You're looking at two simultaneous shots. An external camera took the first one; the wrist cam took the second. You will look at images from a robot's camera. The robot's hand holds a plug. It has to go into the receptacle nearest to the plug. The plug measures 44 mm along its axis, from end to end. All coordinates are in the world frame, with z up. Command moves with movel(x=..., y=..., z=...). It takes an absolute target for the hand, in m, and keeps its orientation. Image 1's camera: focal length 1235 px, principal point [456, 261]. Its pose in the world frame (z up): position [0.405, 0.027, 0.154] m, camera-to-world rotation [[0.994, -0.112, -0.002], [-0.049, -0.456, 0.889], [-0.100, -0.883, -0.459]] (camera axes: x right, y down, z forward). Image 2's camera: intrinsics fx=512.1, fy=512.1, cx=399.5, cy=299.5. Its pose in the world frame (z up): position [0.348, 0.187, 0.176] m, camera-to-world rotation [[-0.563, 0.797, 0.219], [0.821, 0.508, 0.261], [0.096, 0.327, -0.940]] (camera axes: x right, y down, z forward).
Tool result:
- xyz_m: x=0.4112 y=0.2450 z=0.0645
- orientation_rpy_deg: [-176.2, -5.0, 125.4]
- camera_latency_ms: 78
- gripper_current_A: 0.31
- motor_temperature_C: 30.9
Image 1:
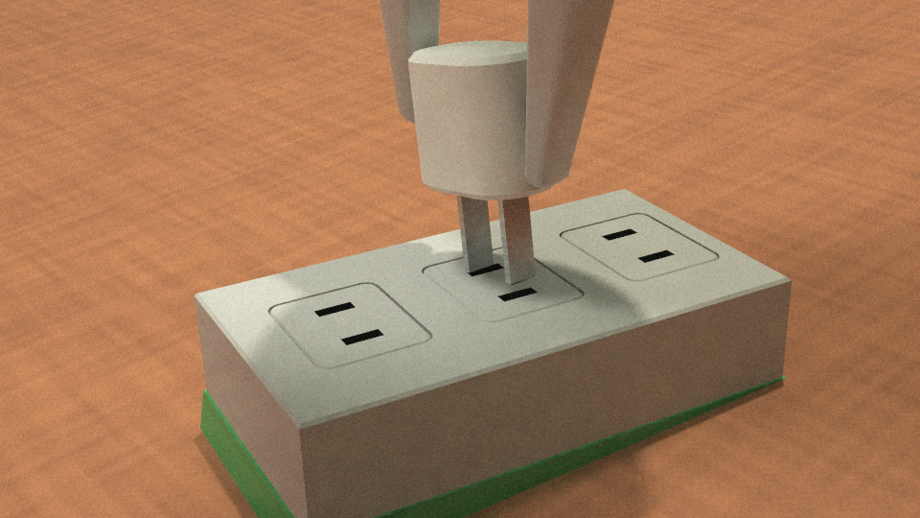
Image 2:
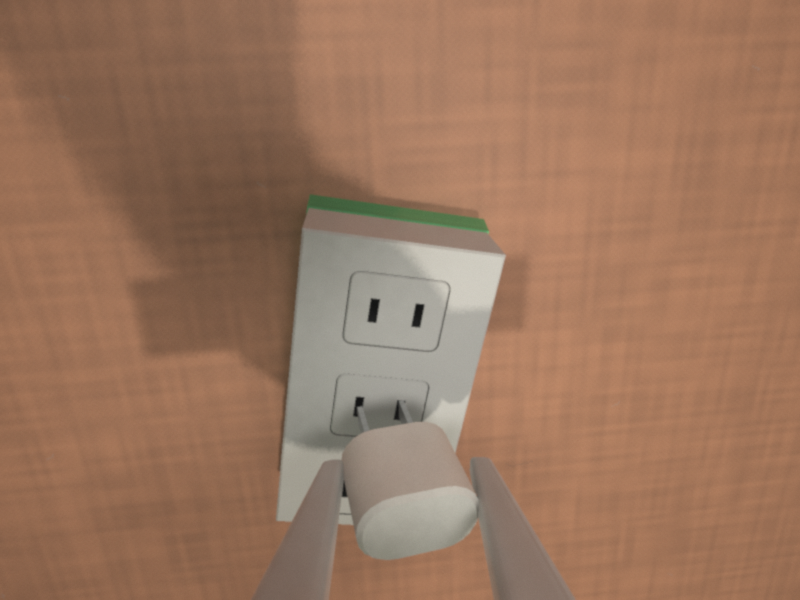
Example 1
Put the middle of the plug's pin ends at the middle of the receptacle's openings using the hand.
movel(x=0.4113, y=0.2446, z=0.0632)

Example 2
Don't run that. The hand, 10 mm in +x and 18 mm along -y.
movel(x=0.4212, y=0.2270, z=0.0645)
